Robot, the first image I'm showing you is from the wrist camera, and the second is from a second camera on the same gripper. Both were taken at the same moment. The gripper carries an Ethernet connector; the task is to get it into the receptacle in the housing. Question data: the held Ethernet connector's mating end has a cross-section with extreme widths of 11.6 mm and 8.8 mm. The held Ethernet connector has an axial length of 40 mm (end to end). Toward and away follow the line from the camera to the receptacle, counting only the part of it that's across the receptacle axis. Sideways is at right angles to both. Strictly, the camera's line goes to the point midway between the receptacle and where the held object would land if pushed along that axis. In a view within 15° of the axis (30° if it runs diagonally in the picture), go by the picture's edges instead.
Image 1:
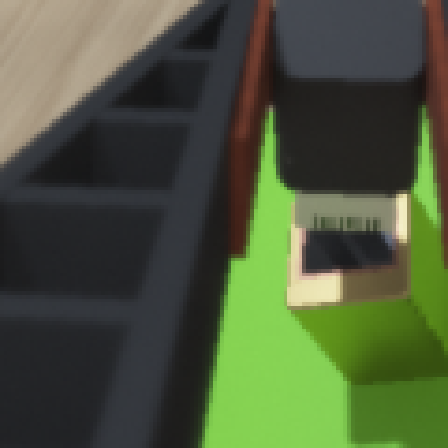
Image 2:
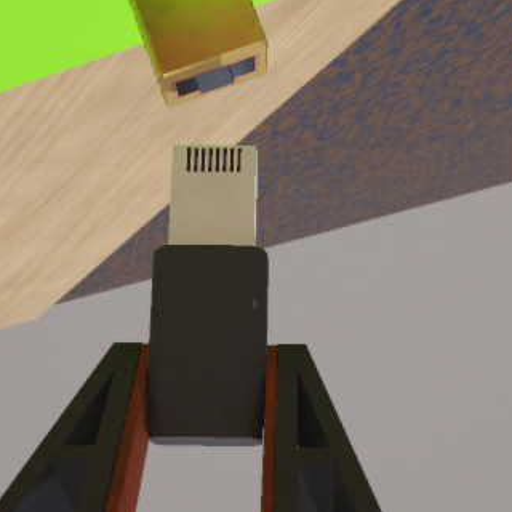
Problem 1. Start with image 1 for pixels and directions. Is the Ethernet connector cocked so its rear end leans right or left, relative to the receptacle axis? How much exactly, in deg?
right, 14.6°

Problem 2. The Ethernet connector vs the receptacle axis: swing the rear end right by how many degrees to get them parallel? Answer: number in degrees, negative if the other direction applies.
-14.6

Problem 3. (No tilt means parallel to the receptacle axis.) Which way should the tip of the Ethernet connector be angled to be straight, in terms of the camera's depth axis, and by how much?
Toward the camera, 16.2°

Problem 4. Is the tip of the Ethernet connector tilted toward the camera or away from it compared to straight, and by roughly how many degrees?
Away from the camera, 16.2°

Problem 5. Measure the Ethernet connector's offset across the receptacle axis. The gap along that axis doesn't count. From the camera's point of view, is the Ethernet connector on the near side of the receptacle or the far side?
The near side.
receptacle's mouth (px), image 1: (348,244)
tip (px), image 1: (346,204)
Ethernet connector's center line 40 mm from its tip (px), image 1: (348,28)
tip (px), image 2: (215,152)
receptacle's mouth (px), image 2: (216,76)
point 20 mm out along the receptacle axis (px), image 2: (263,203)
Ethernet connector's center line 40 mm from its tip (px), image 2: (206,441)
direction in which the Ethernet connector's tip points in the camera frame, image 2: [0.01, -0.94, 0.33]
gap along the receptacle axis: 11 mm
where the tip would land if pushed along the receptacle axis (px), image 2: (190,82)
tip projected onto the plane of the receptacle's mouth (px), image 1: (377,249)

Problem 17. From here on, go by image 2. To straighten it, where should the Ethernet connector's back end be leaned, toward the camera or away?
It should be leaned away from the camera.
